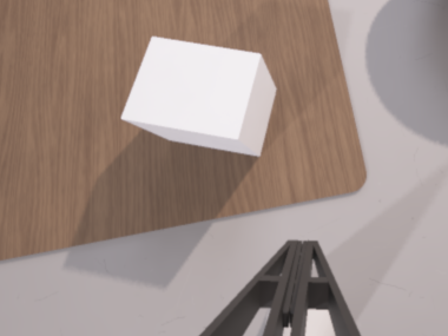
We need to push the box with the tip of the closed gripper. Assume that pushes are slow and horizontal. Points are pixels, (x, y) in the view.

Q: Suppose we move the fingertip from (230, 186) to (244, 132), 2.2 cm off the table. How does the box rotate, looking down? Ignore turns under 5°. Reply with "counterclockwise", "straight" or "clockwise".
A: counterclockwise
